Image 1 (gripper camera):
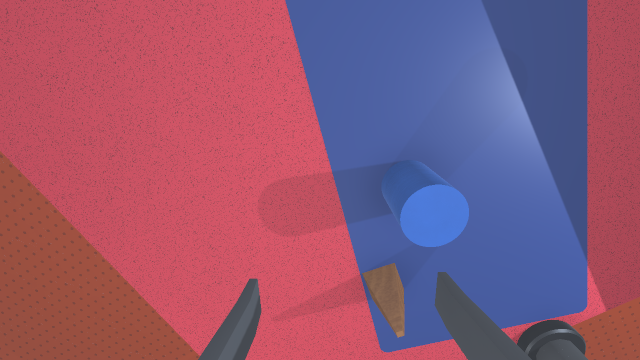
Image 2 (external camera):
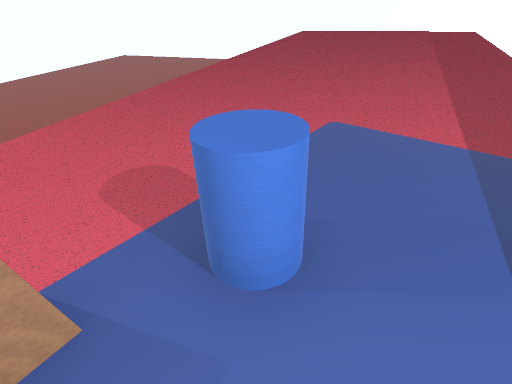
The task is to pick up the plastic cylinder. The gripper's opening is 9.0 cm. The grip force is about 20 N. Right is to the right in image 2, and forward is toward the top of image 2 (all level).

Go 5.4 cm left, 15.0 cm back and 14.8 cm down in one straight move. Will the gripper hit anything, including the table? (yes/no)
no
